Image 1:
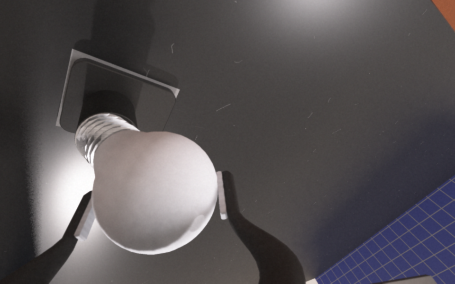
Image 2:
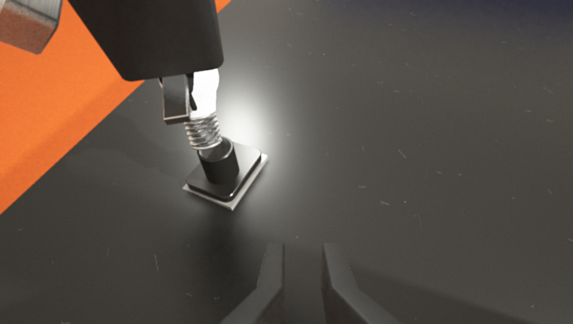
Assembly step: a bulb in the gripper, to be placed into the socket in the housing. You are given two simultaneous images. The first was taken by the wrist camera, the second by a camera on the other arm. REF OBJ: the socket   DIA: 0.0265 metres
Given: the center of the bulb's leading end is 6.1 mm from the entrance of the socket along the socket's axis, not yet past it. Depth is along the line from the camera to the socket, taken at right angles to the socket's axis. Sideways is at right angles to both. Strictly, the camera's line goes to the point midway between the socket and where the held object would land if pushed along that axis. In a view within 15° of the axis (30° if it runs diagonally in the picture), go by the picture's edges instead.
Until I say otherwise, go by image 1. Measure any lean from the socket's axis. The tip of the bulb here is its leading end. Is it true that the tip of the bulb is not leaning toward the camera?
Yes

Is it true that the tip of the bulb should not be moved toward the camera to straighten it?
No
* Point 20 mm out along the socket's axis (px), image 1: (108, 159)
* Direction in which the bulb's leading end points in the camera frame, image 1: [-0.73, -0.38, 0.57]
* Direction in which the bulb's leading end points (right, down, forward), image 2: [0.13, 0.90, 0.41]

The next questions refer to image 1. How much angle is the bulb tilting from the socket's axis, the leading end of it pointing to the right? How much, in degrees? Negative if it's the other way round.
-21.0
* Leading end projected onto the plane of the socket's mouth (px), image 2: (208, 149)
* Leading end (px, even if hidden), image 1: (103, 135)
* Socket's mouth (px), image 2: (215, 147)

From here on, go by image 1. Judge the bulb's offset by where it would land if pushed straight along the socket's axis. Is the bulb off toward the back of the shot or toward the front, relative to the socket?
Toward the front

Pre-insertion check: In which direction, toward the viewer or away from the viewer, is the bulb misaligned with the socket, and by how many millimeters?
Toward the viewer, 5 mm
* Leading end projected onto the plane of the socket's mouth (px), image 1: (103, 129)
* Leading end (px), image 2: (206, 144)

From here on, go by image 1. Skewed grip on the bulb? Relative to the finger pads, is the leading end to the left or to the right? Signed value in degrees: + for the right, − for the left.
-40.5
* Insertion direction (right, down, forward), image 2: [0.05, 0.68, 0.74]
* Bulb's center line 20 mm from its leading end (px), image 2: (200, 120)
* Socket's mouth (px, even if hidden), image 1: (109, 137)
